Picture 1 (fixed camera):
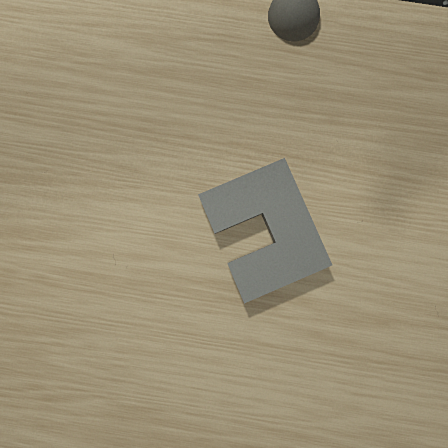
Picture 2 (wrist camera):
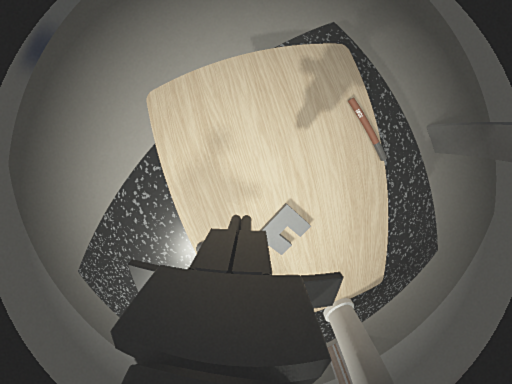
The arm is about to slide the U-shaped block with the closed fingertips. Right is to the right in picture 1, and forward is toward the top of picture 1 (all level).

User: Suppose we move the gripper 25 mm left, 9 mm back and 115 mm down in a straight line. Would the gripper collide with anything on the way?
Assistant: No
